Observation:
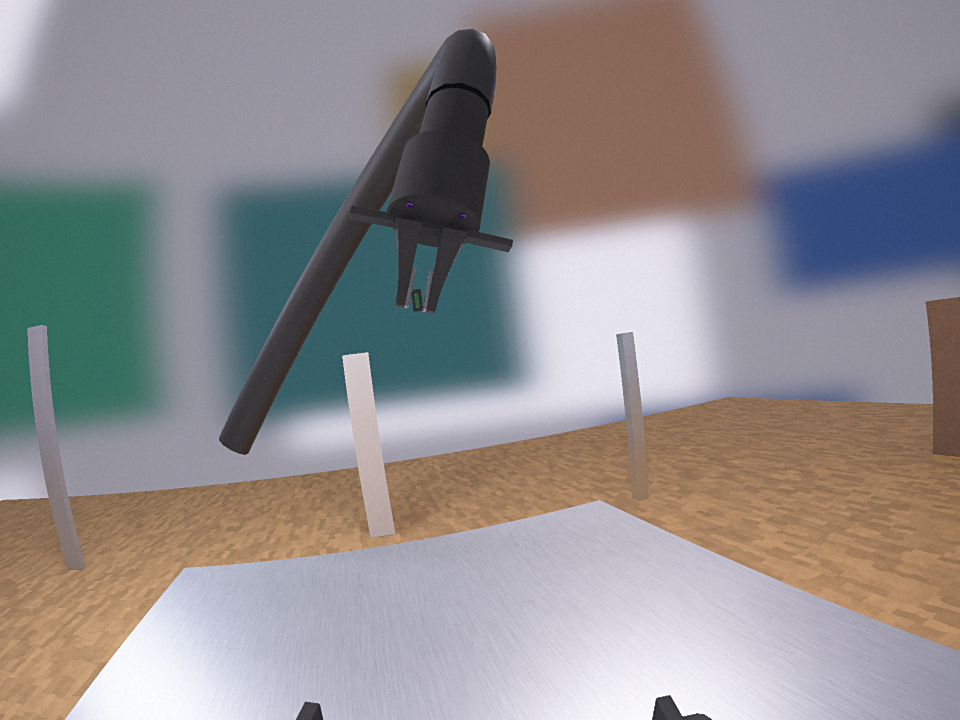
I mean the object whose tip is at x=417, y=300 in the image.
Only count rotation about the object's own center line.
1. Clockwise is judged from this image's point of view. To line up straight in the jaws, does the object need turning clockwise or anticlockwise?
clockwise

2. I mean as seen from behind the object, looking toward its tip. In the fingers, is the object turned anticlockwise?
no

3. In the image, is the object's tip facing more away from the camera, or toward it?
toward

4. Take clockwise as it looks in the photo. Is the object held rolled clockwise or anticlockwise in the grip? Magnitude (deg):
18° anticlockwise

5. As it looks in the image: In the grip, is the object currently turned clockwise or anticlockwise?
anticlockwise
